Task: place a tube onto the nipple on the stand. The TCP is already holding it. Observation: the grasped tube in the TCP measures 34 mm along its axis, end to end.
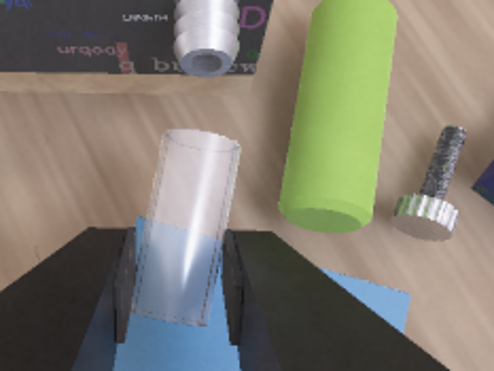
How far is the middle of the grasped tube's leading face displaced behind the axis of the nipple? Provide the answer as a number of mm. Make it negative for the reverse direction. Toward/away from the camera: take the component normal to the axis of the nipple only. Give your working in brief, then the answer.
Leading end at x=202, y=140, nipple at x=206, y=63
Gap along the axis ≈ 12.8 mm
Pushed straight on, it lands at x=202, y=80
Its miss has a component of 16.3 px away from the viewer
Scale that way ≈ 2.85 px/mm
Offset = 16.3 / 2.85 = 5.7 mm
Answer: 5.7

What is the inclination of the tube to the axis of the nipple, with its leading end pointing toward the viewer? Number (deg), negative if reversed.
10

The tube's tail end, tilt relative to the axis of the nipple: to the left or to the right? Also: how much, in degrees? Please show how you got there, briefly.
Leading end at x=202, y=140
30 mm back along its center line: x=172, y=296
If it were straight, that would be at x=200, y=297
The difference has a component of 29.0 px to the left
At about 5.5 px/mm, that's 29.0 / 5.5 = 5.3 mm
Its tail end leans asin(5.3 / 30) = 10° that way, so its leading end points to the right
Answer: left, 10°
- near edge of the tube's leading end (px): x=200, y=129
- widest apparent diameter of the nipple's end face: 52 px
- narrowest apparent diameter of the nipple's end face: 29 px
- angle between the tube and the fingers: 63°
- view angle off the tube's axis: 76°
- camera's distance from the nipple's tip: 10.6 cm
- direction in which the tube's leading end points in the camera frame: [0.19, -0.98, 0.06]
